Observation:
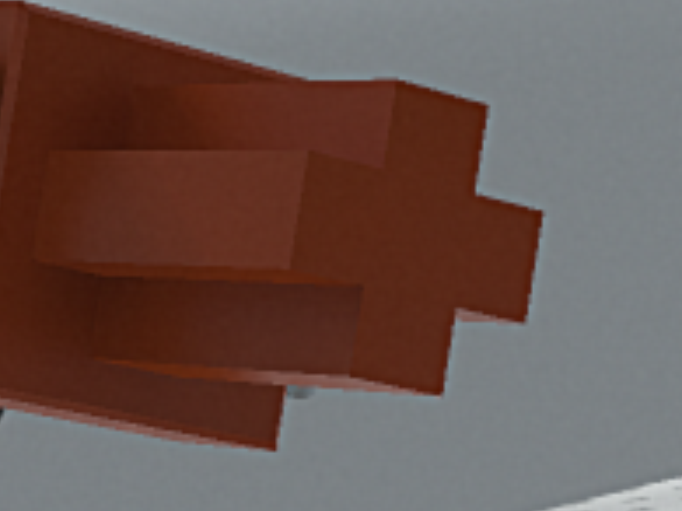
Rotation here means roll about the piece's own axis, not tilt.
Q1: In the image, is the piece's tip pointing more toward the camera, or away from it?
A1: toward
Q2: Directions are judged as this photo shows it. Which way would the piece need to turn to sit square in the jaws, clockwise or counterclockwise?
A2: clockwise
